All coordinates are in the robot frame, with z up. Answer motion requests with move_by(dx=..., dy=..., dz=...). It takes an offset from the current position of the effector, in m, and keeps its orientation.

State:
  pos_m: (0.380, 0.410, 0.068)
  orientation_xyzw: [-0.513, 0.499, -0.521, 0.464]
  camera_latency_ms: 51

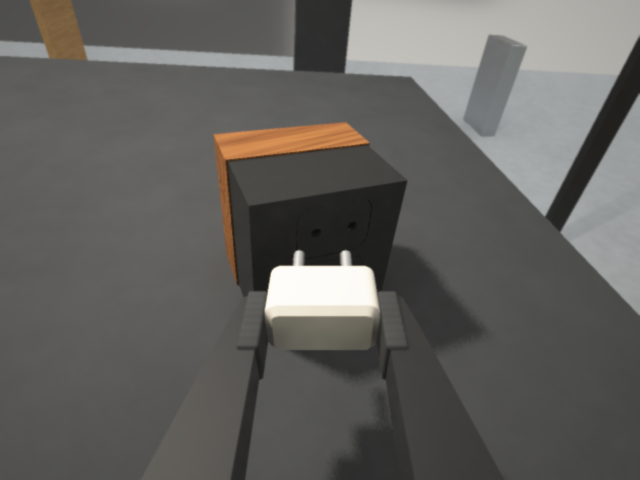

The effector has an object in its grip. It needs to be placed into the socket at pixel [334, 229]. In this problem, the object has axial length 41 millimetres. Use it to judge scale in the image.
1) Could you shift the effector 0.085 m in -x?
move_by(dx=-0.085, dy=0.000, dz=0.000)

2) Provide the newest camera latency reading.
51 ms
